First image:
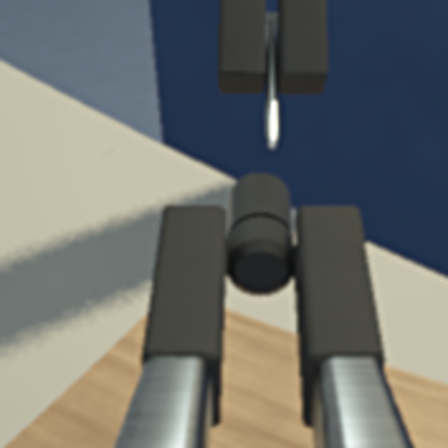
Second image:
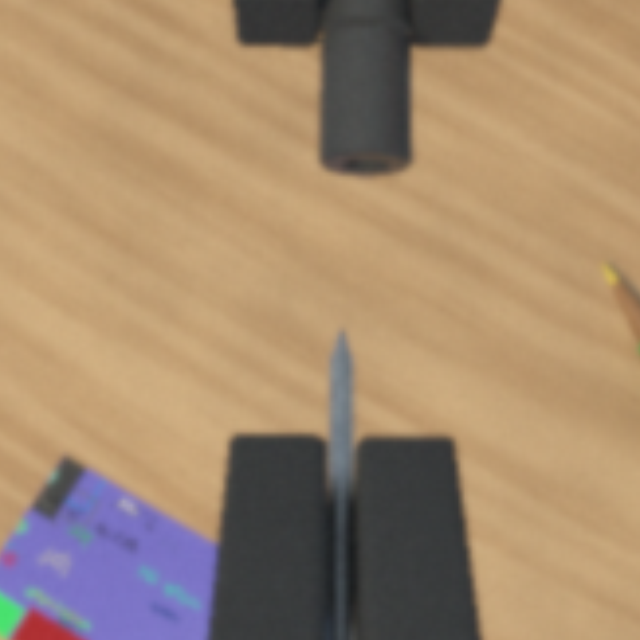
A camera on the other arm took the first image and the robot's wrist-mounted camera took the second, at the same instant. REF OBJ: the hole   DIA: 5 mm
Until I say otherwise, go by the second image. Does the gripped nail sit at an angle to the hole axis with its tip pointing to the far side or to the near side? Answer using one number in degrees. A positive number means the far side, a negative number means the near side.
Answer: 21
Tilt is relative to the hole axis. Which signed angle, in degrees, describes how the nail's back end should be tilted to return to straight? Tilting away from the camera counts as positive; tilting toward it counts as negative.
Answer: +21°
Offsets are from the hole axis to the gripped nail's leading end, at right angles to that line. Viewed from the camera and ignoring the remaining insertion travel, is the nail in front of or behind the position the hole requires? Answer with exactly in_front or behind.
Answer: in_front
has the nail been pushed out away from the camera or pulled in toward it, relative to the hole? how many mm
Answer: pulled in toward the camera, 1 mm
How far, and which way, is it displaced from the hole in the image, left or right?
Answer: 3 mm left
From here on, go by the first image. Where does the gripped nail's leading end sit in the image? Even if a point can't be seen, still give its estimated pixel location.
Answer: (272, 148)
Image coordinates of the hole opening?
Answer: (259, 198)
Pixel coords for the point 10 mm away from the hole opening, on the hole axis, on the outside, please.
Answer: (259, 173)
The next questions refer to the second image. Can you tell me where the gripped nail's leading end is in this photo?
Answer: (341, 329)
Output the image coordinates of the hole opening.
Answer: (366, 166)
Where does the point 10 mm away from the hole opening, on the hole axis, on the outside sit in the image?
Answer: (366, 254)
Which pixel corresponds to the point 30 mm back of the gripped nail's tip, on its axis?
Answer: (340, 595)
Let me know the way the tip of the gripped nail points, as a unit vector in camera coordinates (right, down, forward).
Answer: [0.02, -0.76, 0.65]
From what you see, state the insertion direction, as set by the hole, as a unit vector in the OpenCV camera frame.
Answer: [0.01, -0.94, 0.34]
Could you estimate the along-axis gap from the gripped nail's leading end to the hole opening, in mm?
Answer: 19 mm
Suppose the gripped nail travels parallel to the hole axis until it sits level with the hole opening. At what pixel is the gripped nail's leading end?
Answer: (342, 163)
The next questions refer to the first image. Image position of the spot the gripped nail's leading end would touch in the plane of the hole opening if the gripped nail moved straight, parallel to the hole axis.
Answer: (275, 193)
